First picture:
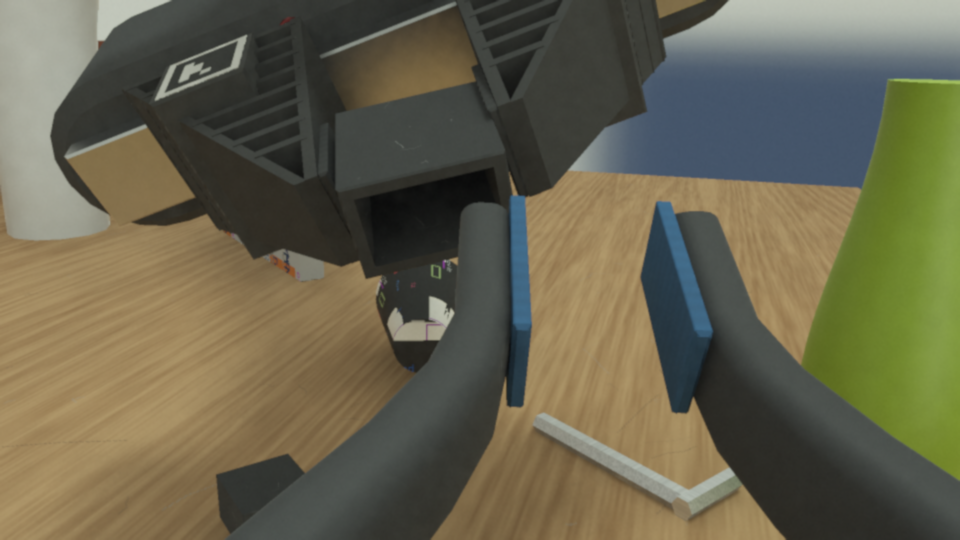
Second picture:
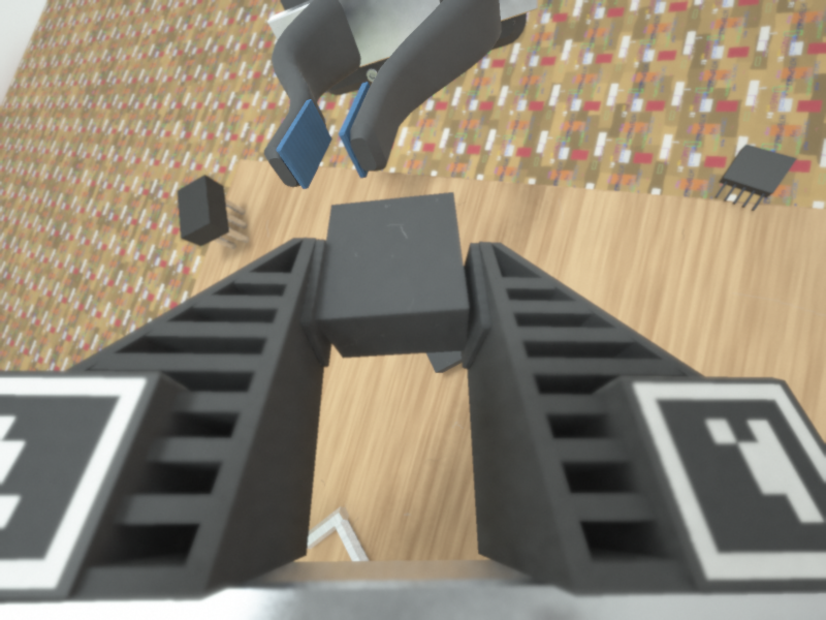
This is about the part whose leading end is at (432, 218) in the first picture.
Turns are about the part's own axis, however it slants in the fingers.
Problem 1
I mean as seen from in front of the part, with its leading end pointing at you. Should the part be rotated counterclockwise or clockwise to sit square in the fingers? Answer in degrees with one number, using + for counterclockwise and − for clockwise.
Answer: 9

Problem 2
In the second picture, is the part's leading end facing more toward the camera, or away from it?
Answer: Away

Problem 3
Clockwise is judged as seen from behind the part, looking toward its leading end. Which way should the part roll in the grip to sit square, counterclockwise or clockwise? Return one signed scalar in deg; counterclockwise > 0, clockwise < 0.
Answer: -9
